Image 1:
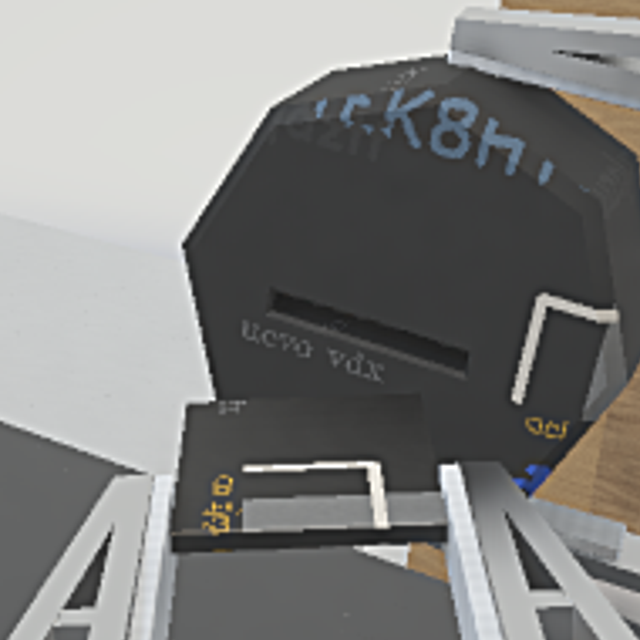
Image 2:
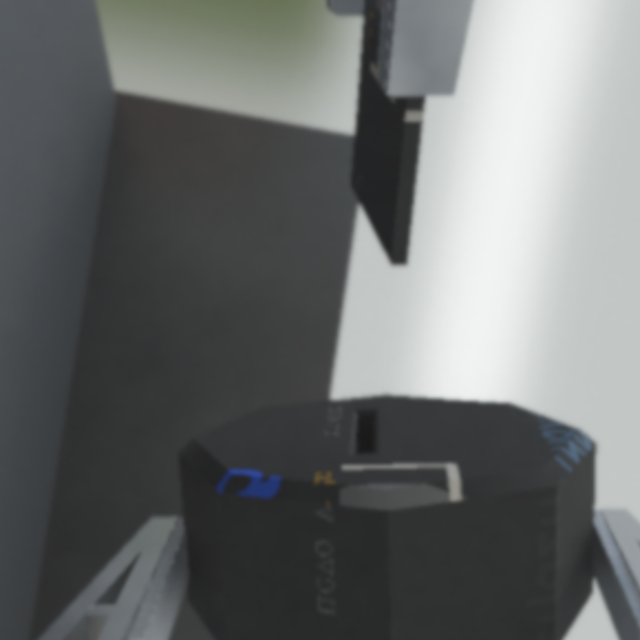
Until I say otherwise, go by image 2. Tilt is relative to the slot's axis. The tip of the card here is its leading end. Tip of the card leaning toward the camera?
No
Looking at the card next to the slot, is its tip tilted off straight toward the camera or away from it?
Its tip is tilted off away from the camera.
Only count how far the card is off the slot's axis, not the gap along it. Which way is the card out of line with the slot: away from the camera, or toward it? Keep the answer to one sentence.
It is out of line toward the camera.
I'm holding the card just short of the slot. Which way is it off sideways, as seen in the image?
Right.
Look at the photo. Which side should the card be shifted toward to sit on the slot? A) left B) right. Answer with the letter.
A
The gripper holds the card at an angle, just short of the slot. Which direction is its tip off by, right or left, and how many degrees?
Left, 6 degrees
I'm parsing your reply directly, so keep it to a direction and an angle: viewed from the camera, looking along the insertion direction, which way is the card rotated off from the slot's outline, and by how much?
counterclockwise 14°
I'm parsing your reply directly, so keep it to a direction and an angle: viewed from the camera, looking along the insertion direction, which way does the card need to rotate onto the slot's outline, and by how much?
clockwise 14°
